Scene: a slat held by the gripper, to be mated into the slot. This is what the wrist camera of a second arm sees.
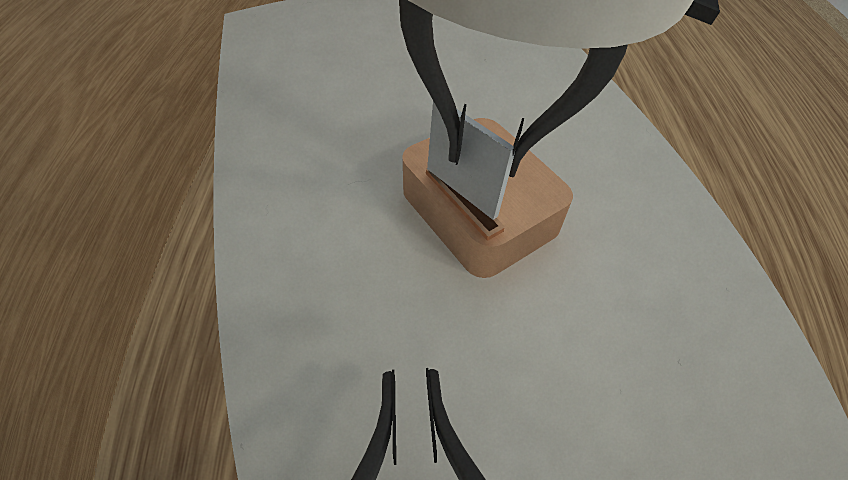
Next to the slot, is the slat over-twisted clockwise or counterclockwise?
counterclockwise

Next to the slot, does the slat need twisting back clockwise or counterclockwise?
clockwise

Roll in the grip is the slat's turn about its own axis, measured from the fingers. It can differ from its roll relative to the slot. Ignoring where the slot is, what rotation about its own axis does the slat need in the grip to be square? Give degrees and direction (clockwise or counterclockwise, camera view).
32° counterclockwise

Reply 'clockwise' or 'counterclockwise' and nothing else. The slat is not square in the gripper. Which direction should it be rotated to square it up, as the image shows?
counterclockwise

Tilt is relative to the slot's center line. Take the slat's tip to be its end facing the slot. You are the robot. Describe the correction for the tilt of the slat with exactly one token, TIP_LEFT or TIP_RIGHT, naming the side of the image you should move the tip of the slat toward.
TIP_RIGHT

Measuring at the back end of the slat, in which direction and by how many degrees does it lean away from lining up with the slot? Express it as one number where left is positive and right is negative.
-2°

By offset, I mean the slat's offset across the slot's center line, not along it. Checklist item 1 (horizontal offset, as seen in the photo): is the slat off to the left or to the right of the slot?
Left

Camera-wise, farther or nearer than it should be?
Farther

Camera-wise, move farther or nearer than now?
Nearer

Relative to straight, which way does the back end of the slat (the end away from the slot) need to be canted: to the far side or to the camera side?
Camera side

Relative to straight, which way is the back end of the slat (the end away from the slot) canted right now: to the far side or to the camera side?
Far side
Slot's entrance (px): (463, 196)
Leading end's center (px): (461, 192)
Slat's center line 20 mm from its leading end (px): (466, 162)
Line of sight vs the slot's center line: 42°
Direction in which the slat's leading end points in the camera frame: [-0.06, 0.63, 0.78]
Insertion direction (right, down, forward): [-0.01, 0.60, 0.80]

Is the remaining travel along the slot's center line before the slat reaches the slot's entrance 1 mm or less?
Yes
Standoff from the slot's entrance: 0.7 mm
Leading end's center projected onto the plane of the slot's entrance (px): (461, 192)
